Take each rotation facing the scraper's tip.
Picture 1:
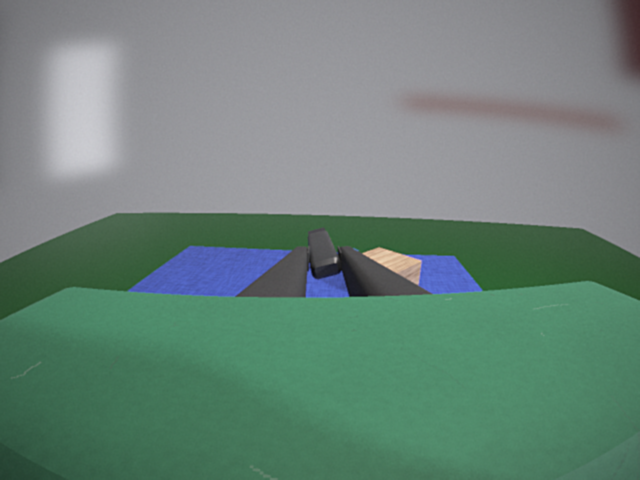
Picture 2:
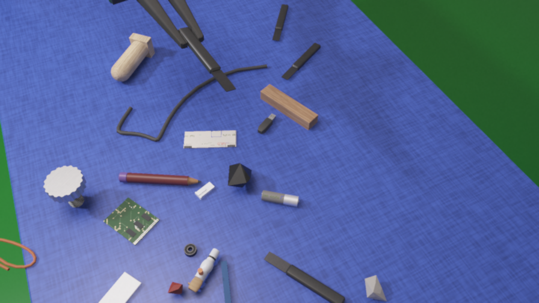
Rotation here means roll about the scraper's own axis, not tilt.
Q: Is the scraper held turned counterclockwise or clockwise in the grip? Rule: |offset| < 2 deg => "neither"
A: clockwise
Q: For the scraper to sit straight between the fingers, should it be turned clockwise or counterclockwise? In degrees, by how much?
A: counterclockwise, 14.0 deg
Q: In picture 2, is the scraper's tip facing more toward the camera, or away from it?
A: toward
